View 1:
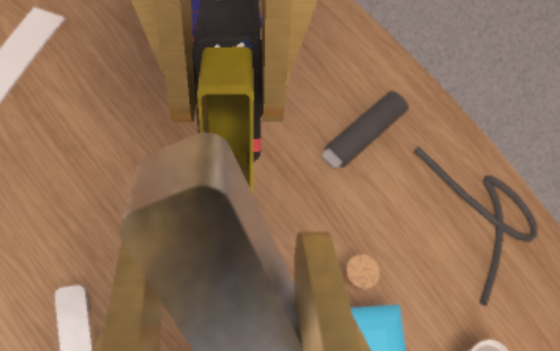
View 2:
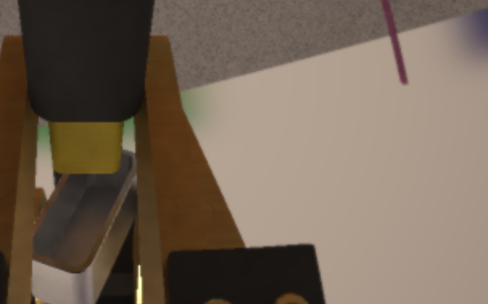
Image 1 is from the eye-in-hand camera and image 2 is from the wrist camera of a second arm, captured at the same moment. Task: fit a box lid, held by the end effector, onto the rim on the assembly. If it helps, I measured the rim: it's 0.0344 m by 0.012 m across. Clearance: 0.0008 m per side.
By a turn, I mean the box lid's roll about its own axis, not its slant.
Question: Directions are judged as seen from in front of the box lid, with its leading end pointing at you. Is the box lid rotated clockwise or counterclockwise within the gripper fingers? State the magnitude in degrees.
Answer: Clockwise, 22.0 degrees

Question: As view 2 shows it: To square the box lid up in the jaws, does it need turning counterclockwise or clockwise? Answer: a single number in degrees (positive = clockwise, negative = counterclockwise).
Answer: -22.0

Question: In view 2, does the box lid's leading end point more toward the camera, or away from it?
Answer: Toward

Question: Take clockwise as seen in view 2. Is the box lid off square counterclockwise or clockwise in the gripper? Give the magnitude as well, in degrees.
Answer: Clockwise, 22.0 degrees

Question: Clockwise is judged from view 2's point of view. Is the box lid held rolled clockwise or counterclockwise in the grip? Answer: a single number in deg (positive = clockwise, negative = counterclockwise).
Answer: 22.0
